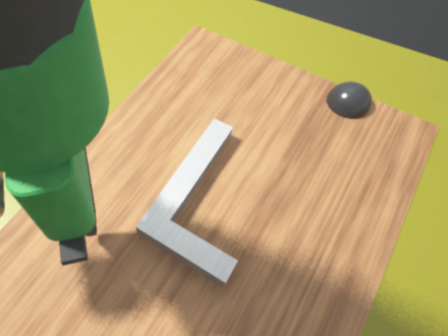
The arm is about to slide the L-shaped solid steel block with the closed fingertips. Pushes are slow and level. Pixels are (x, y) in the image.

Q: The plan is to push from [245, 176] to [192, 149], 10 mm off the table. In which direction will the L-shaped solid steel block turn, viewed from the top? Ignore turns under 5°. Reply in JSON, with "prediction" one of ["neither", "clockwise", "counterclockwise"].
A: {"prediction": "counterclockwise"}
